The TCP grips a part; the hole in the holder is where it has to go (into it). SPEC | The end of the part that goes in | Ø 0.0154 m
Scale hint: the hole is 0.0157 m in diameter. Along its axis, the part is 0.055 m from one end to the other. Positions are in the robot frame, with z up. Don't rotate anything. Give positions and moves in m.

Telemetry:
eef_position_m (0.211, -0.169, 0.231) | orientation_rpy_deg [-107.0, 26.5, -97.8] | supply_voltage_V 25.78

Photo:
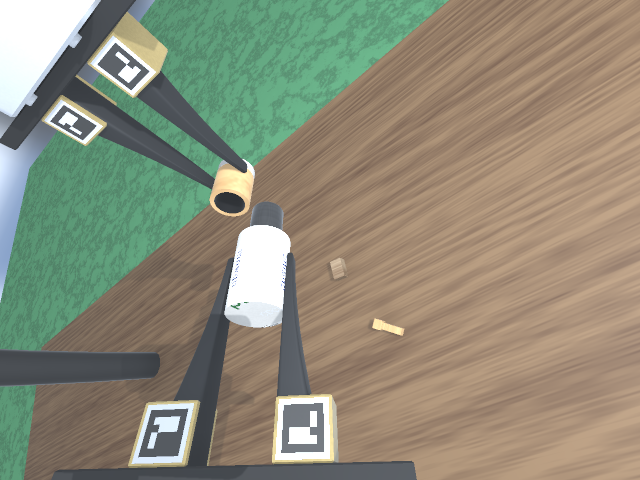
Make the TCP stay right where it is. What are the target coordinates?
(0.211, -0.169, 0.231)
